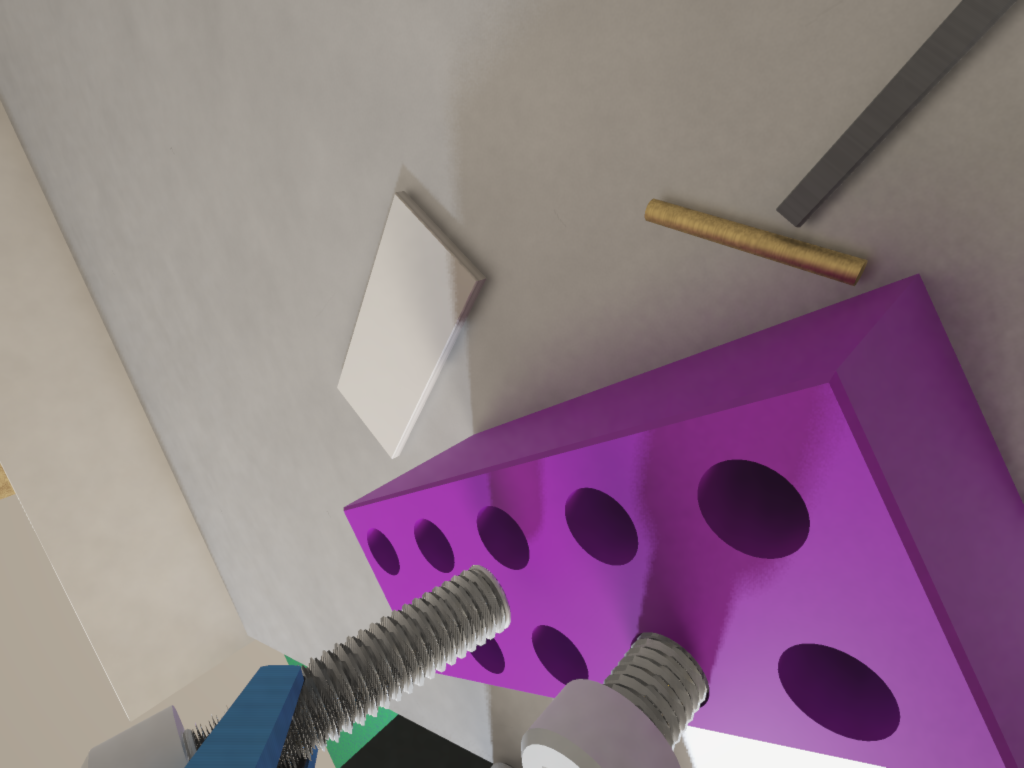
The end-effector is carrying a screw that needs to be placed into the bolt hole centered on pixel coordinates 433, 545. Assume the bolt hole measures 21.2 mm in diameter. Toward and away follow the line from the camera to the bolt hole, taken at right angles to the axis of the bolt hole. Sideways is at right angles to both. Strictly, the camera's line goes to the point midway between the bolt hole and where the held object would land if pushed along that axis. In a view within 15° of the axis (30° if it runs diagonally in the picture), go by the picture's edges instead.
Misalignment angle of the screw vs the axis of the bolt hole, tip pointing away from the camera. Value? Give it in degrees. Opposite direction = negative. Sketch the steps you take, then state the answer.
If it were straight, the screw would be seen about 61° from end-on
It's seen about 66° from end-on
Its rear end leans 66 - 61 = 5° further from the camera, so its tip points nearer to the camera
Answer: -5

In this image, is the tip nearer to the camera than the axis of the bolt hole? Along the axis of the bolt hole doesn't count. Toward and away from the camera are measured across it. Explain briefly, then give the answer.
Tip at [491, 595], bolt hole at [433, 545]
Gap along the axis ≈ 10.7 mm
Pushed straight in, it lands at [515, 574]
Its miss has a component of 50.8 px nearer to the camera
Scale that way ≈ 1.58 px/mm
Offset = 50.8 / 1.58 = 32.2 mm
Answer: yes

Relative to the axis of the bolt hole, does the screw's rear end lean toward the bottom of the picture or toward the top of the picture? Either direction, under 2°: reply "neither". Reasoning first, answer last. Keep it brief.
Tip at [491, 595]
50 mm back along its center line: [322, 699]
If it were straight, that would be at [340, 724]
The difference has a component of 29.7 px toward the top of the picture
At about 4.48 px/mm, that's 29.7 / 4.48 = 6.6 mm
Its rear end leans asin(6.6 / 50) = 8° that way, so its tip points toward the bottom of the picture
Answer: up
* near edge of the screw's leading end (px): [502, 588]
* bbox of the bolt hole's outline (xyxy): [413, 518, 454, 572]
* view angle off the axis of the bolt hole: 62°
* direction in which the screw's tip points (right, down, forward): [0.78, -0.28, 0.56]
